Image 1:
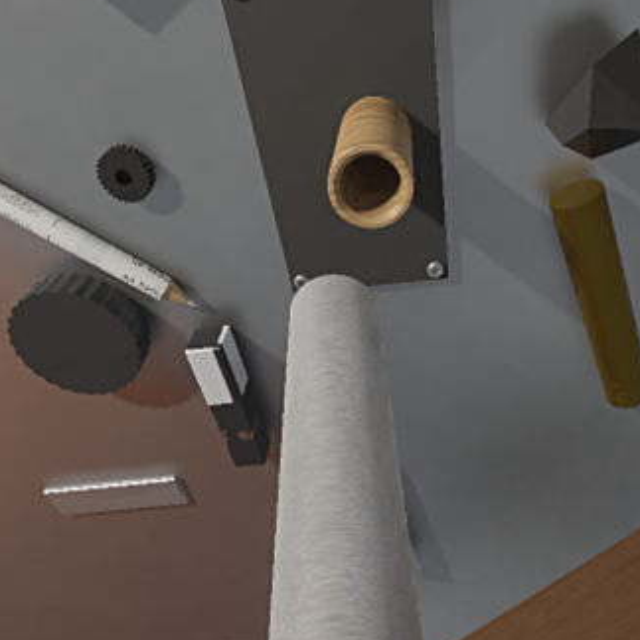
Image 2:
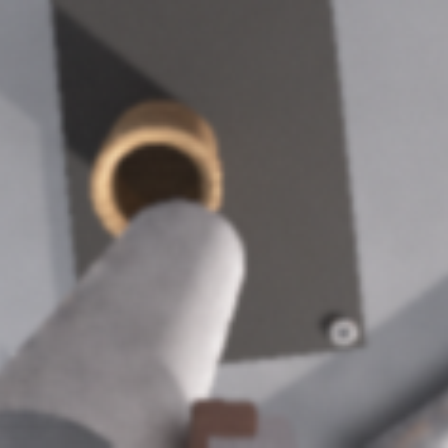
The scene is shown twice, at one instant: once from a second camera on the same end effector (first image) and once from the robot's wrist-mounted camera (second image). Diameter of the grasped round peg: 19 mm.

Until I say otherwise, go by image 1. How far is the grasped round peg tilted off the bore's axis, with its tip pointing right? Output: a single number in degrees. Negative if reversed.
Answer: -6

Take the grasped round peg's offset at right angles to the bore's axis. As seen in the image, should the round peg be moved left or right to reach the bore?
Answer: Right

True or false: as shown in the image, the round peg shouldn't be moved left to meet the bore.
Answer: True

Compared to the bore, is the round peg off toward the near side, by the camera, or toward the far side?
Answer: Toward the far side, 1.3 mm.

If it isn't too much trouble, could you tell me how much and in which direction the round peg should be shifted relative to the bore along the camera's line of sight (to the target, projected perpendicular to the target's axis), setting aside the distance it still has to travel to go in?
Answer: 1.3 mm toward the camera

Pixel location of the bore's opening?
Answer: (370, 188)

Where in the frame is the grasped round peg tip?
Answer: (334, 313)

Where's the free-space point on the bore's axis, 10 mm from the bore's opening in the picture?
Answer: (369, 201)

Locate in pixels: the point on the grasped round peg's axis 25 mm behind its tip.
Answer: (337, 386)

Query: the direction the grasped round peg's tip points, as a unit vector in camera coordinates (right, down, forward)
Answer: [-0.09, -0.64, 0.76]

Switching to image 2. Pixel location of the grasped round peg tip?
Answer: (179, 261)

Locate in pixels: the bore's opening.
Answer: (155, 187)

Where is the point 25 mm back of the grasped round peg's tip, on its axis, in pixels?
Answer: (158, 300)

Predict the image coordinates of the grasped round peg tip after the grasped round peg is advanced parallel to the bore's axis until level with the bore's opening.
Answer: (182, 186)

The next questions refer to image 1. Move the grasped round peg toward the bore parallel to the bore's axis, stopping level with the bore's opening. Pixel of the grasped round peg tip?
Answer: (353, 190)
